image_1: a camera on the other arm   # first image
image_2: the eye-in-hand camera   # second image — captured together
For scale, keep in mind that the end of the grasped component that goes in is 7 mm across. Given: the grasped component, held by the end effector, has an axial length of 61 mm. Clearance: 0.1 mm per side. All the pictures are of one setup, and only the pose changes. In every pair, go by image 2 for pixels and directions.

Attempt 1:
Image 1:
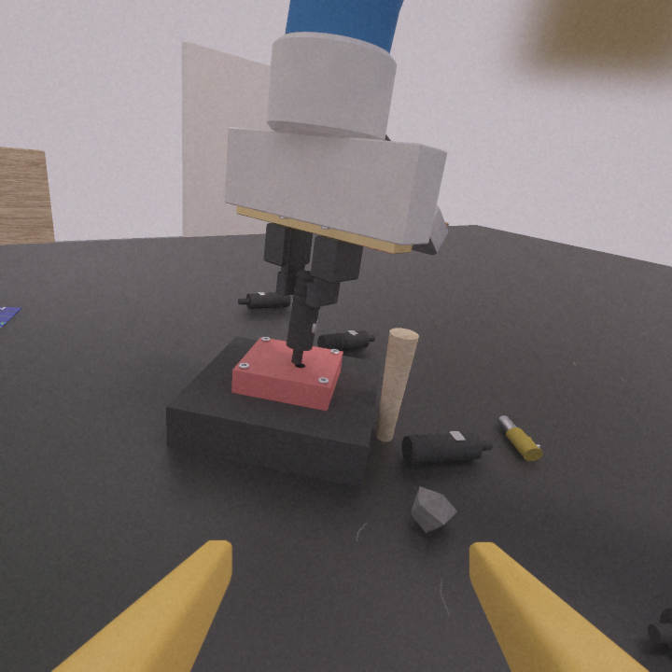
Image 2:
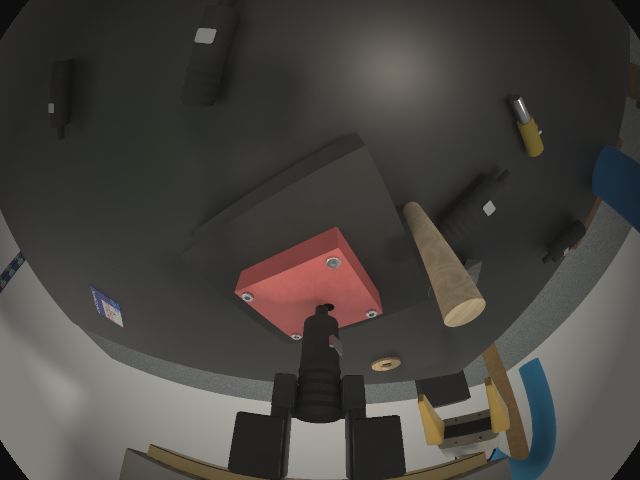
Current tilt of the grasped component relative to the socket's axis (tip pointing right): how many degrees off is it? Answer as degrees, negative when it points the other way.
1
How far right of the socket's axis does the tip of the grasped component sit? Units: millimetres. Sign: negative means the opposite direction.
-3.6
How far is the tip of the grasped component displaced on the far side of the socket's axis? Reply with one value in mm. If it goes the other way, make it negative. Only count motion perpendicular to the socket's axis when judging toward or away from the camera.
0.1
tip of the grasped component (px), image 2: (321, 308)
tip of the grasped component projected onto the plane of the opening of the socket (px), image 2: (321, 307)

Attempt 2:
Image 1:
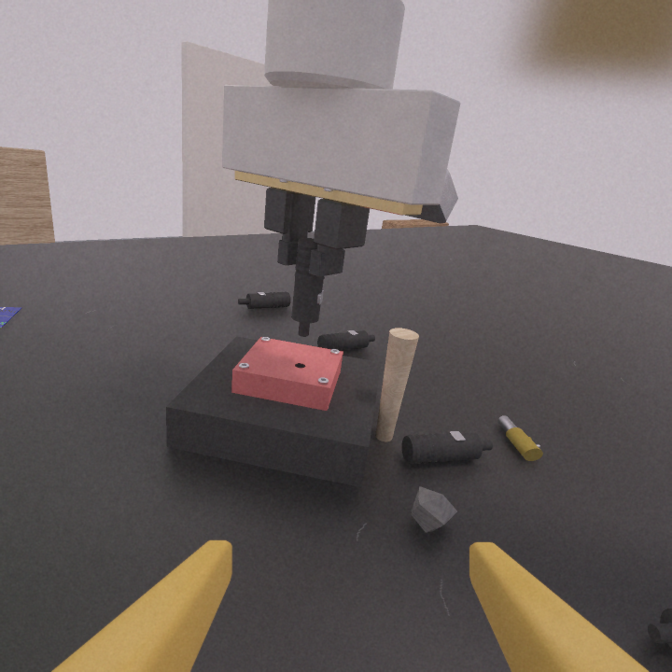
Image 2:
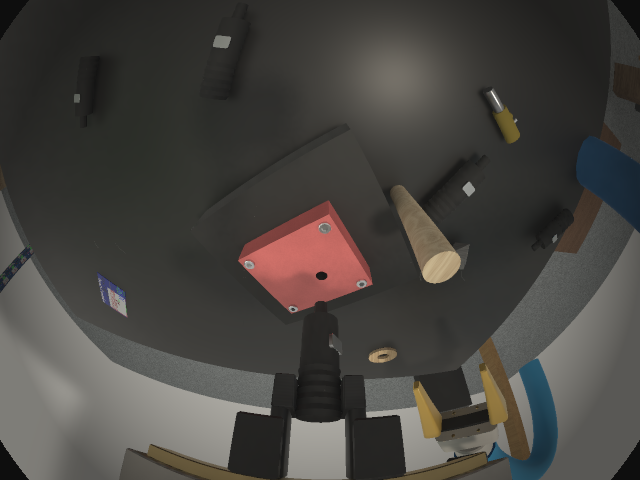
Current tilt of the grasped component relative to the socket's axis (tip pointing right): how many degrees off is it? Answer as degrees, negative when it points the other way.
0
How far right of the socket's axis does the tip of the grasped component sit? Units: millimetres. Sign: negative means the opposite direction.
0.0
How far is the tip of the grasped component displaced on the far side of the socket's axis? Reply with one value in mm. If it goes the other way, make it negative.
0.0
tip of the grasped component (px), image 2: (321, 304)
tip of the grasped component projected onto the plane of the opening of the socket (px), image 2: (321, 275)

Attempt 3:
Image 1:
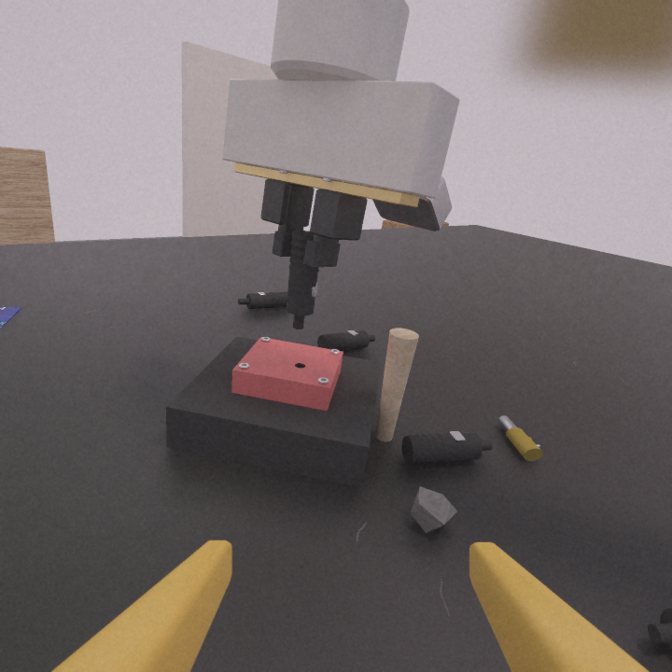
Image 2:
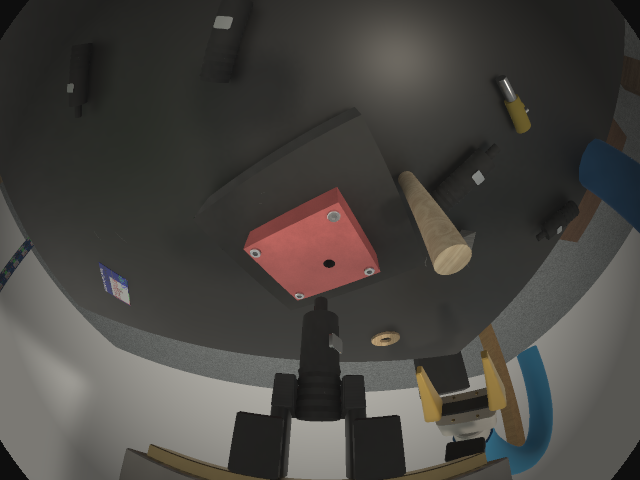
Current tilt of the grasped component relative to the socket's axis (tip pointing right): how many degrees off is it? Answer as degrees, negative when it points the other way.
0
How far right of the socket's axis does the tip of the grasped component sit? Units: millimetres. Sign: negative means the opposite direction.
-4.4
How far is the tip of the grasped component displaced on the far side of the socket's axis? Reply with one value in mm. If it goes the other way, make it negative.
0.8
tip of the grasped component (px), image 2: (321, 300)
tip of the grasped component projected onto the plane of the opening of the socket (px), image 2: (321, 264)

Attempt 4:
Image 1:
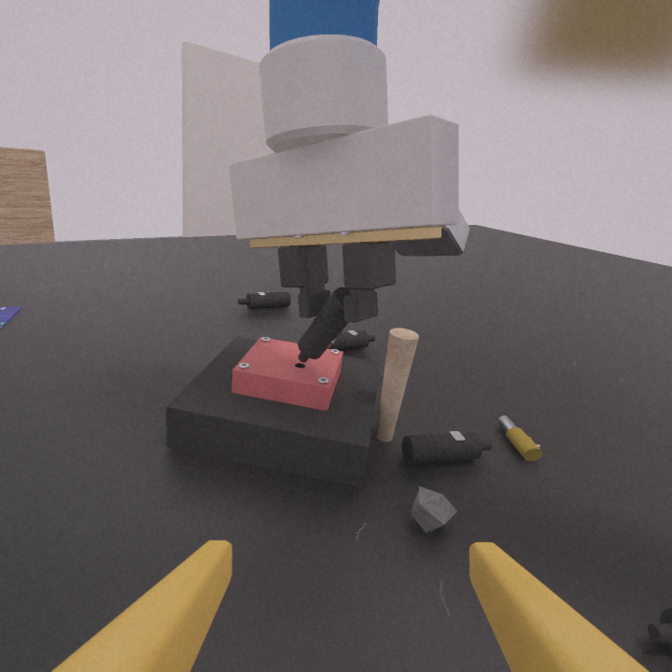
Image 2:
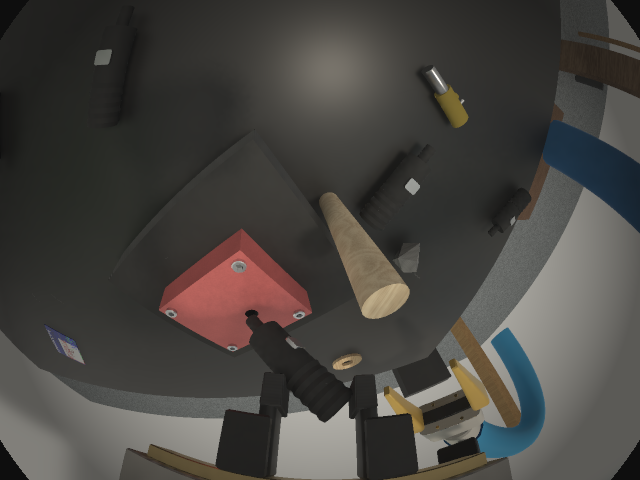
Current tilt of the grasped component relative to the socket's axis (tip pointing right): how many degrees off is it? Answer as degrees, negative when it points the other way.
-31
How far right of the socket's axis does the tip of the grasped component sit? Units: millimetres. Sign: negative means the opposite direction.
-0.5
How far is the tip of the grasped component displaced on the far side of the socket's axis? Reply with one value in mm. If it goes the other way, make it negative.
-1.6
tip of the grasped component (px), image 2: (251, 319)
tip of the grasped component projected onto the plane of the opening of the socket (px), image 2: (250, 312)

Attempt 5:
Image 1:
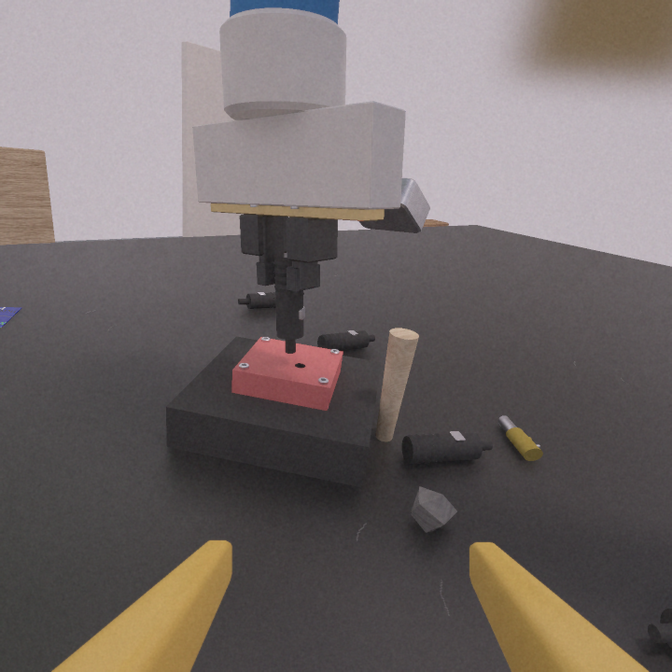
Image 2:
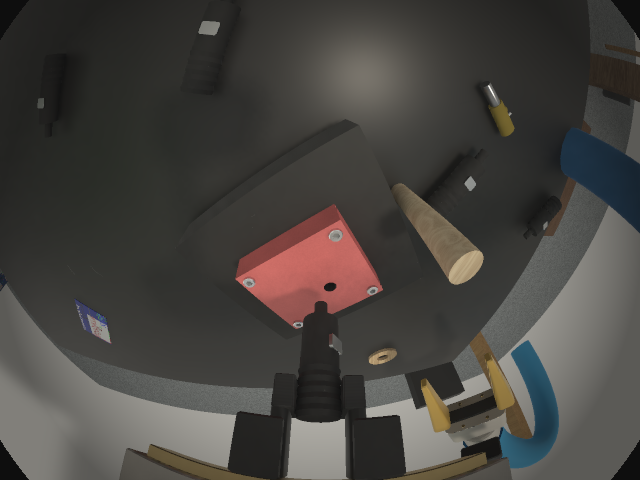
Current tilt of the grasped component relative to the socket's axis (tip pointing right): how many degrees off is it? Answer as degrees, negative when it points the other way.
8
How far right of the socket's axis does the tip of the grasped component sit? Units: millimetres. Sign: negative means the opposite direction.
-6.7
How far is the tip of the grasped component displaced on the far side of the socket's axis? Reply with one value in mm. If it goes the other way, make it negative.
3.1
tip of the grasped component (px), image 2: (321, 304)
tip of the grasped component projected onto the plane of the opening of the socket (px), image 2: (319, 292)
